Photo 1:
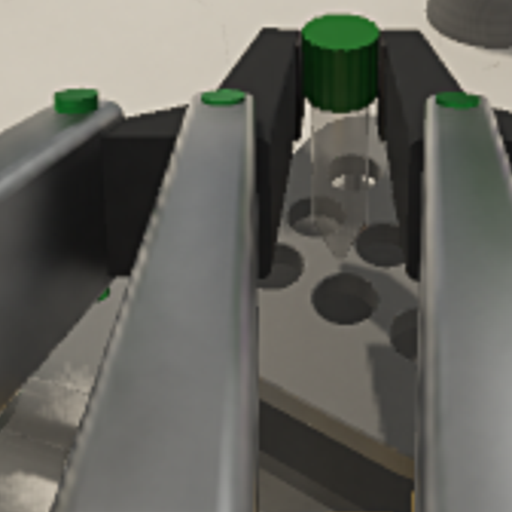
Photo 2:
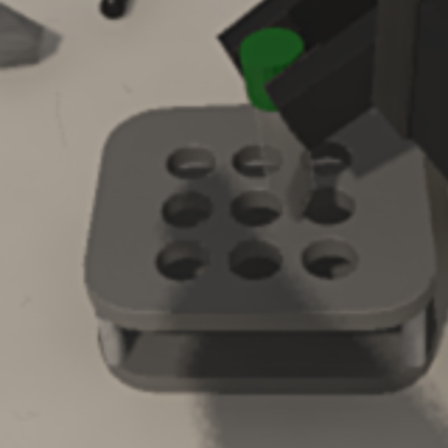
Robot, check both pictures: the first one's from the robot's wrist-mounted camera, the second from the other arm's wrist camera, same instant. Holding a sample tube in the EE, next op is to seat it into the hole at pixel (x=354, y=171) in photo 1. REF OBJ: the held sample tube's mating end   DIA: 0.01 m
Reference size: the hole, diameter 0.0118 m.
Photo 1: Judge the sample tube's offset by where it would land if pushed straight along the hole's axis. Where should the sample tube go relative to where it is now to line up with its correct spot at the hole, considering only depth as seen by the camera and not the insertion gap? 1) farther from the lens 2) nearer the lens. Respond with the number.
1
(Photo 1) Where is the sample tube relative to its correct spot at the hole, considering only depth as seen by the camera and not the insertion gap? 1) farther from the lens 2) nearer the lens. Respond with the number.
2
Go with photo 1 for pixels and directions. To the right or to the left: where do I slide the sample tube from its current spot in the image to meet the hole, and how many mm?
To the right, 2.7 mm
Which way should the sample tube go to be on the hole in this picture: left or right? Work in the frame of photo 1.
right
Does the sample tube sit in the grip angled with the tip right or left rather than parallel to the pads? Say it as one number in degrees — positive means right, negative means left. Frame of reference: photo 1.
0
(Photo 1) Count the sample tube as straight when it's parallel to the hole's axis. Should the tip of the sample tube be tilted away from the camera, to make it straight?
Yes
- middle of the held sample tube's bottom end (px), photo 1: [339, 254]
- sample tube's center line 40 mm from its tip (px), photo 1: [340, 72]
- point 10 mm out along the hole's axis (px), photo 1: [354, 135]
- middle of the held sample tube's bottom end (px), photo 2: [295, 215]
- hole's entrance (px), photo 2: [182, 259]
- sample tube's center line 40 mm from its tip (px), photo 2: [275, 77]
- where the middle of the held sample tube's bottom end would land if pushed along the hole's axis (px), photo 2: [295, 222]
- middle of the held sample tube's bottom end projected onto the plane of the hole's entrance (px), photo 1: [339, 262]
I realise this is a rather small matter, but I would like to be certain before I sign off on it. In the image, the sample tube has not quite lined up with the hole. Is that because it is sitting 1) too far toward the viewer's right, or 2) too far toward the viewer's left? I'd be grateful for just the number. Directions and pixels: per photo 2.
1
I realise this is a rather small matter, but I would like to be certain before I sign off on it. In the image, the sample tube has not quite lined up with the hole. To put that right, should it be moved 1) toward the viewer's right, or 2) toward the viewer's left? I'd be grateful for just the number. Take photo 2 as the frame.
2
